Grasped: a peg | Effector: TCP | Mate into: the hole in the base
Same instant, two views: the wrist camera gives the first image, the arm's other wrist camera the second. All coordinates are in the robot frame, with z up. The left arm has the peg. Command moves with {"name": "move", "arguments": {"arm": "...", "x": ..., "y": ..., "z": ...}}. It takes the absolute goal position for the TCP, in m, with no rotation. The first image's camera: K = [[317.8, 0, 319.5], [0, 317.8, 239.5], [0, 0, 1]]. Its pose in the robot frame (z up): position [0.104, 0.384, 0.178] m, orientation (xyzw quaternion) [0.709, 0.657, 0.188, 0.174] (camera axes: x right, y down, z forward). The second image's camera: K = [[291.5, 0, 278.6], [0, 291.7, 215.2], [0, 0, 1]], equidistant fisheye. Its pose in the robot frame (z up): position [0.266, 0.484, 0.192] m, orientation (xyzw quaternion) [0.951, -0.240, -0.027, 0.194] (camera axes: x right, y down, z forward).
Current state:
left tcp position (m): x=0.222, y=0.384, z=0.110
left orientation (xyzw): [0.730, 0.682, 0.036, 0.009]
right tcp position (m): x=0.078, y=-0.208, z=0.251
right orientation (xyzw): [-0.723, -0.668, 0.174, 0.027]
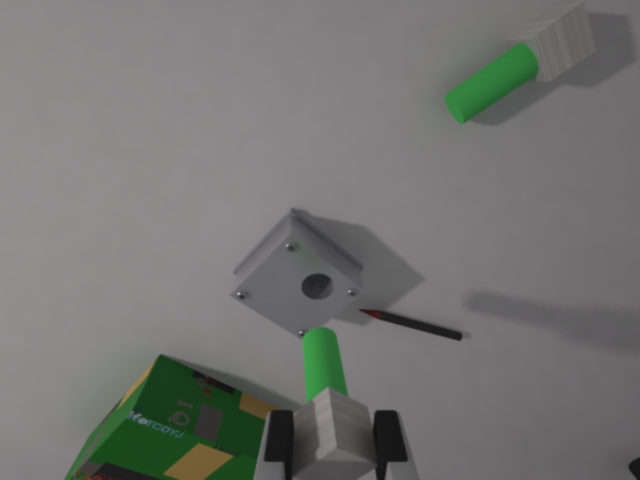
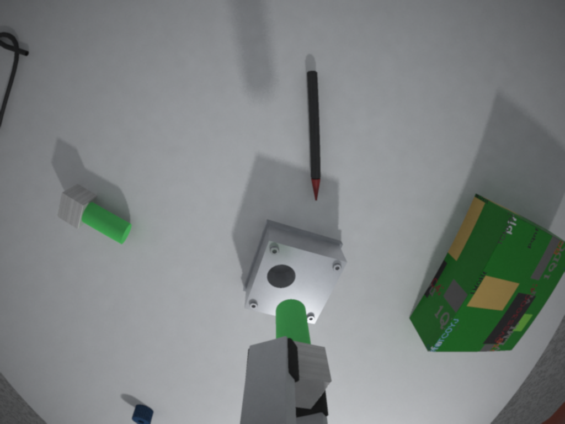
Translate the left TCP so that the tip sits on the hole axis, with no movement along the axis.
{"name": "move", "arguments": {"arm": "left", "x": 0.218, "y": 0.385, "z": 0.110}}
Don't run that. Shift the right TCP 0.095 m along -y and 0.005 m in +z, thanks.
{"name": "move", "arguments": {"arm": "right", "x": 0.078, "y": -0.303, "z": 0.256}}
